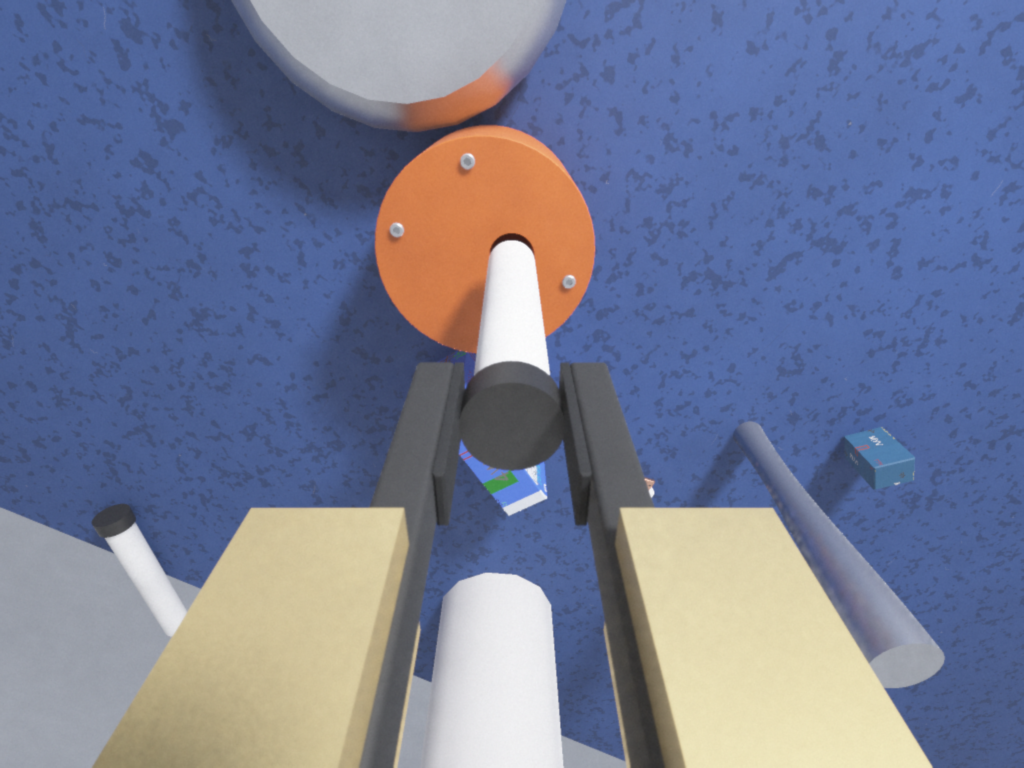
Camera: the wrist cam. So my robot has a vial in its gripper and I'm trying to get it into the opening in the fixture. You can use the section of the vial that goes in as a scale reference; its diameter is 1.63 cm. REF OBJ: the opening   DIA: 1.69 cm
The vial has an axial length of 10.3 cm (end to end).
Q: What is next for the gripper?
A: It's lined up and straight, so guide it straight in.
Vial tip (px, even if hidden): [511, 263]
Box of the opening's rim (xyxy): [489, 232, 534, 278]
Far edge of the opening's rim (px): [511, 278]
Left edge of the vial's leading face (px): [490, 263]
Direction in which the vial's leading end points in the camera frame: [0.00, -0.49, 0.87]
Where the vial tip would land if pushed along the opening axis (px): [511, 255]
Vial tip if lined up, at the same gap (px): [511, 263]
